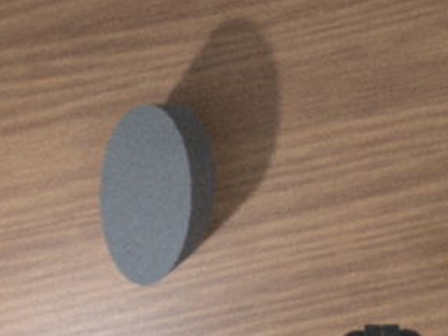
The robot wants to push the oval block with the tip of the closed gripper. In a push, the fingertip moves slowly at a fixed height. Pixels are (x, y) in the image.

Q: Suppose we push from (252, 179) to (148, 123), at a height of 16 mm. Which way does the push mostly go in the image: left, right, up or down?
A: left

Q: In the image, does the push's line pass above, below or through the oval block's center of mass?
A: Above it

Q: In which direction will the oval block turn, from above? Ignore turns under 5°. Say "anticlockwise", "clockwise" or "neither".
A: anticlockwise
